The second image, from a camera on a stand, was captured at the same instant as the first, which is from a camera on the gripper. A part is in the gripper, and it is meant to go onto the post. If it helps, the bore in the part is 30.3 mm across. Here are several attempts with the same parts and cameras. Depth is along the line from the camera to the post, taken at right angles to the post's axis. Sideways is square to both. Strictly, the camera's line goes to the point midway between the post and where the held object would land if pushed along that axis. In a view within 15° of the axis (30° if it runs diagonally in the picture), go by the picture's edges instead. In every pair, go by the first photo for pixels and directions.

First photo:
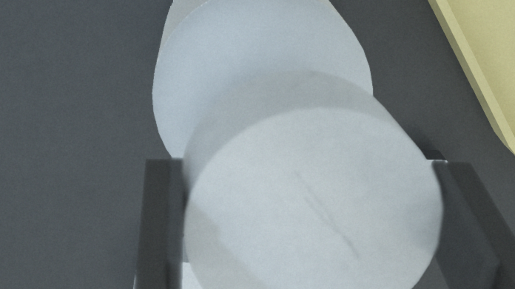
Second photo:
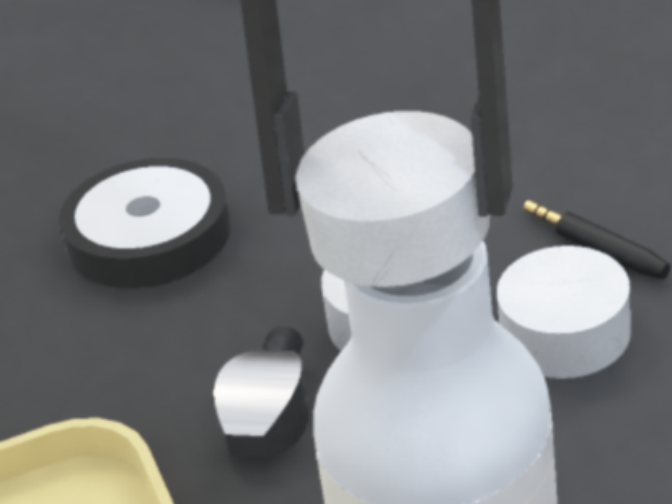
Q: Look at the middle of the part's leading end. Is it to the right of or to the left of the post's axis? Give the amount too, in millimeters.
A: Right, 2 mm
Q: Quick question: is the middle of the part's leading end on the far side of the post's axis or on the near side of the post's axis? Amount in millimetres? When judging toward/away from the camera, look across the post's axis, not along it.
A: Near side, 7 mm

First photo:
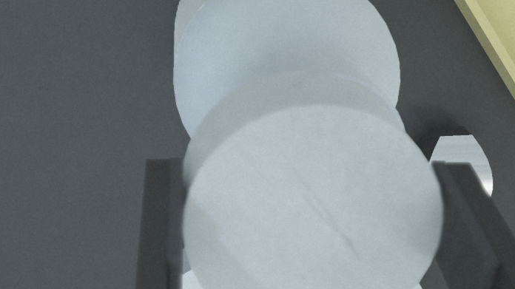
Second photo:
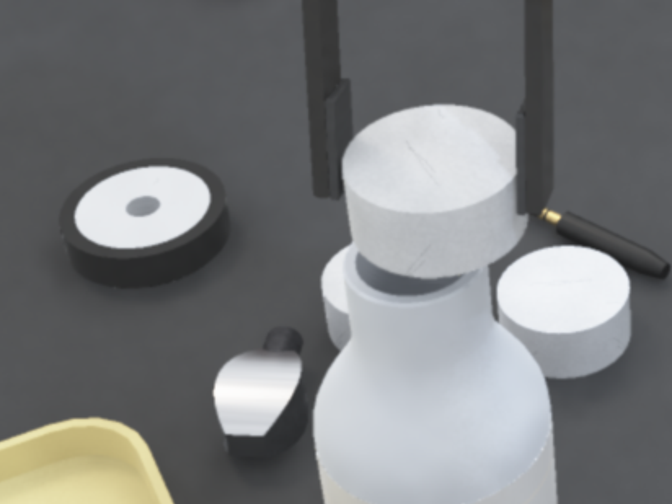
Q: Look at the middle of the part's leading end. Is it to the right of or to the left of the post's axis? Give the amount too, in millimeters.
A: Left, 5 mm
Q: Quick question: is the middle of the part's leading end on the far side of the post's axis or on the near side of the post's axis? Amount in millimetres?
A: Near side, 3 mm

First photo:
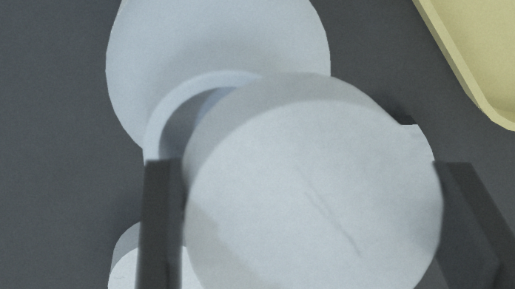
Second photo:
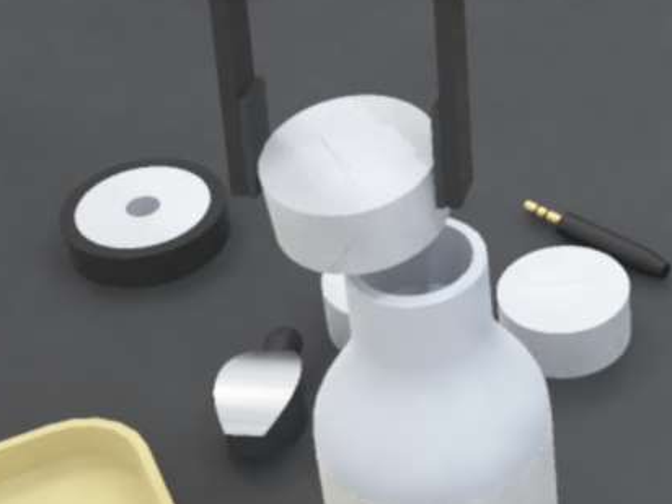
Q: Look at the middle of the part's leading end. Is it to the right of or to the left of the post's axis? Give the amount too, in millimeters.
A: Right, 9 mm

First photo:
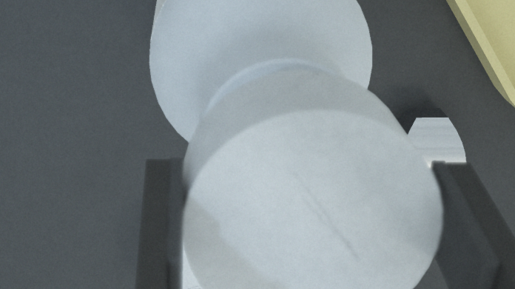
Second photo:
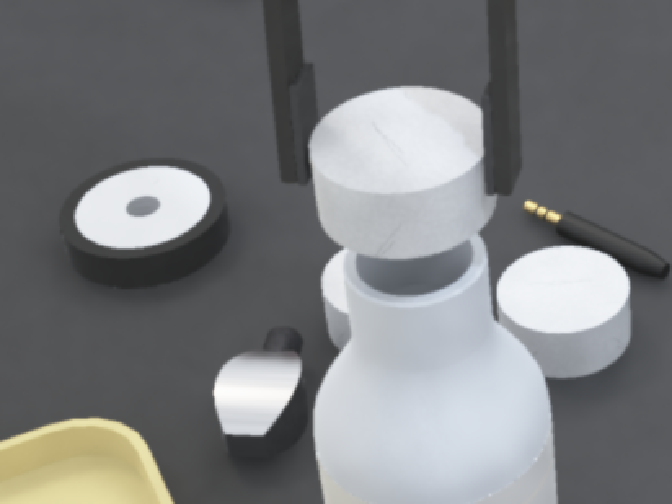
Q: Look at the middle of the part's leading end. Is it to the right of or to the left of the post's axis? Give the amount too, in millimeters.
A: 0 mm
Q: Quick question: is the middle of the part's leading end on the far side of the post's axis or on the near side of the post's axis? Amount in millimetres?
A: 0 mm

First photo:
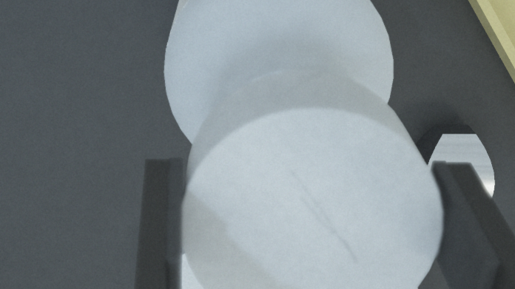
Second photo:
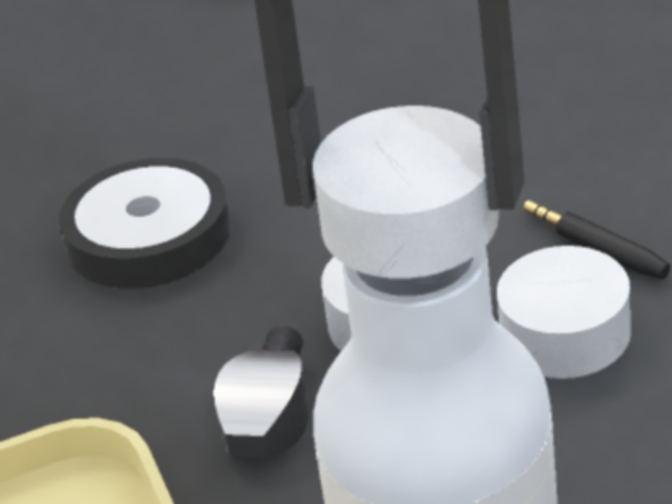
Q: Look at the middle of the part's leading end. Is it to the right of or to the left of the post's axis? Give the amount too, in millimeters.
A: 0 mm
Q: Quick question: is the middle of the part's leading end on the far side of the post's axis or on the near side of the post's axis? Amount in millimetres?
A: 0 mm
